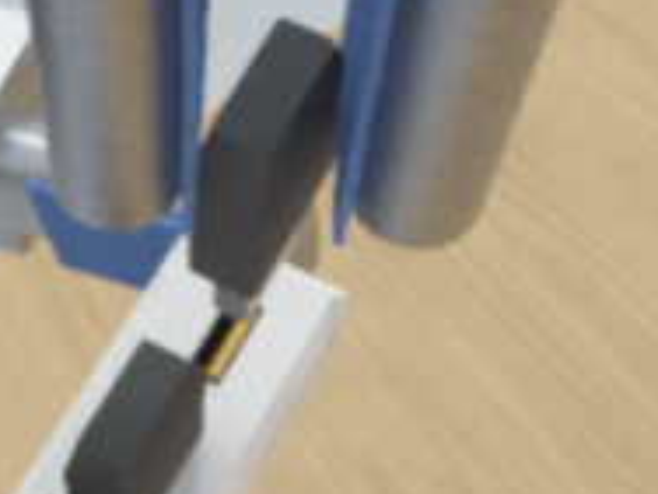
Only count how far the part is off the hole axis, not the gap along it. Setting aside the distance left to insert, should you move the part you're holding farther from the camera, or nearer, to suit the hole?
Farther
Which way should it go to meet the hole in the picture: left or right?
Left
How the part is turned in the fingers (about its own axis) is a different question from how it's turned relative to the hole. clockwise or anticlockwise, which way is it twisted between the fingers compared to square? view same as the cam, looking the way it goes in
clockwise
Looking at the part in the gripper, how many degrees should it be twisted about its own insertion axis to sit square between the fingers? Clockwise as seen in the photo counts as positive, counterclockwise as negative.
-24.3°
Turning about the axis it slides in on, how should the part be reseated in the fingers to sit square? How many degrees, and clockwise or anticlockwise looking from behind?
24.3 degrees anticlockwise
